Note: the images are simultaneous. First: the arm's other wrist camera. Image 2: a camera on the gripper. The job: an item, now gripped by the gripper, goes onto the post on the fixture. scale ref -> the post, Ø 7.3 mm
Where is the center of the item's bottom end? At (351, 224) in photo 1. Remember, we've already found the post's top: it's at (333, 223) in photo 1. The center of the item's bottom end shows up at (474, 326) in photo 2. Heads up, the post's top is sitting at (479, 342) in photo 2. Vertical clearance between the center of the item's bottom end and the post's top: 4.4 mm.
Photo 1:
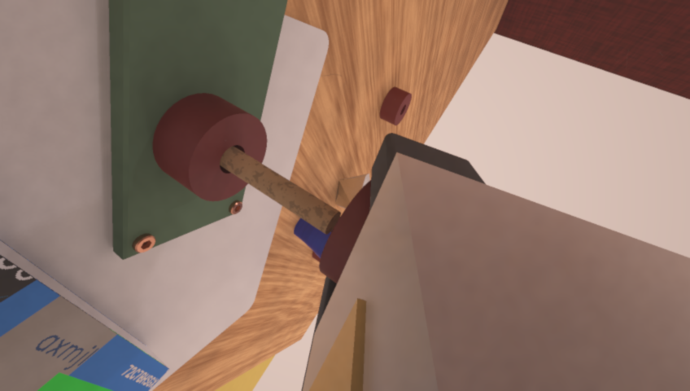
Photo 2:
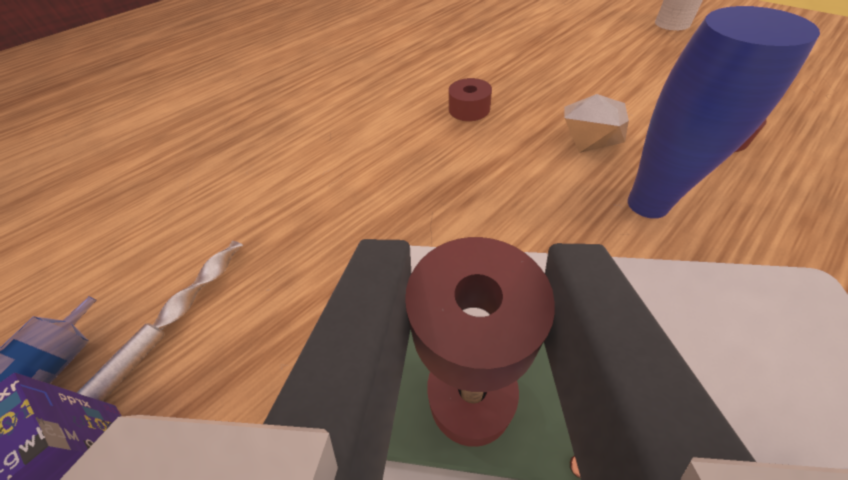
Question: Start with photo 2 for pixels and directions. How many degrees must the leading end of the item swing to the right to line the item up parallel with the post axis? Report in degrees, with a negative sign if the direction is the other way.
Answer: 0

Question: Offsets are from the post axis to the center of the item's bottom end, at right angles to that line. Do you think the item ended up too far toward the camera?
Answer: No

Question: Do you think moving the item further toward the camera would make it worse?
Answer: No
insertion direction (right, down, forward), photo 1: [-0.83, -0.49, 0.28]
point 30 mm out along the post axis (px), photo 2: (489, 277)
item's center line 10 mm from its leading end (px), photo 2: (476, 307)
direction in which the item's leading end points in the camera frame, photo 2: [0.06, 0.61, 0.79]
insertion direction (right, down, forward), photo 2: [0.06, 0.61, 0.79]
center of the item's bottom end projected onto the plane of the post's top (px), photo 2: (473, 334)
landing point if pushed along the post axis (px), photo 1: (338, 216)

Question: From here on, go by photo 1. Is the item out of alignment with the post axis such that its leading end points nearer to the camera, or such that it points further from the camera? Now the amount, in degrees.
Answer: 0°
